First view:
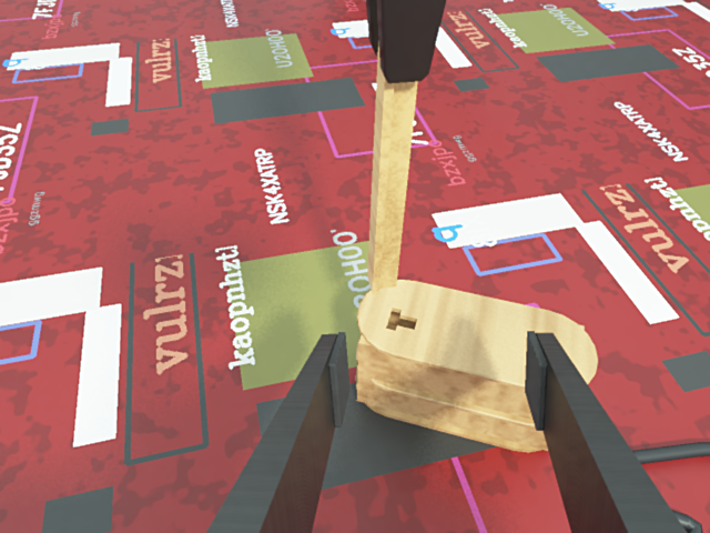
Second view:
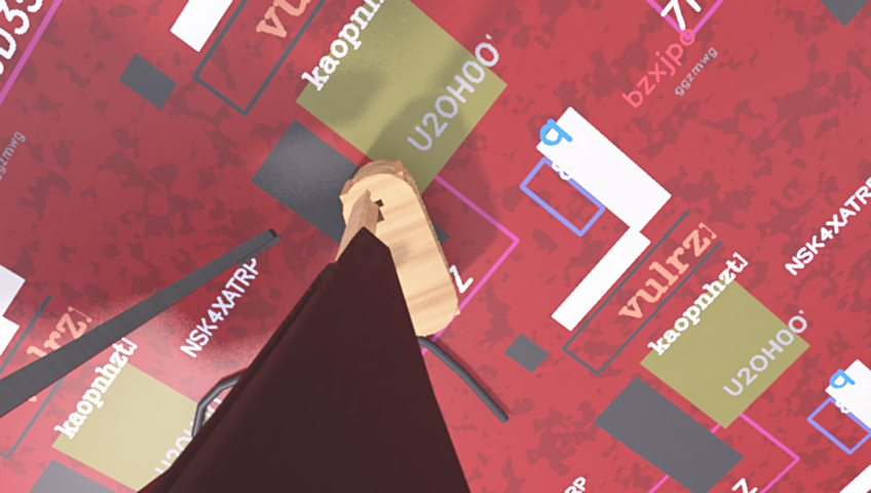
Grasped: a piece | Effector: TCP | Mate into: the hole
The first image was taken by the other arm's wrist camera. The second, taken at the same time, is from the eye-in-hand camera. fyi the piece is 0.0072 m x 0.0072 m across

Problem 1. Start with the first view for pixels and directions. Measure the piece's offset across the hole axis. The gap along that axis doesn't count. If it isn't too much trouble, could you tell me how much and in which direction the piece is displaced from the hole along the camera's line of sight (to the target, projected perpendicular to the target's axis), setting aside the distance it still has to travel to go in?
1.6 mm away from the camera
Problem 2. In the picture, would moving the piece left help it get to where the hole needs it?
No
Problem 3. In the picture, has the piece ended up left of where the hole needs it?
Yes
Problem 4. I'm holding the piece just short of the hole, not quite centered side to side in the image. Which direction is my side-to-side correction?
Rightward.
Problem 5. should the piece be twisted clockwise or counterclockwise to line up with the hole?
clockwise
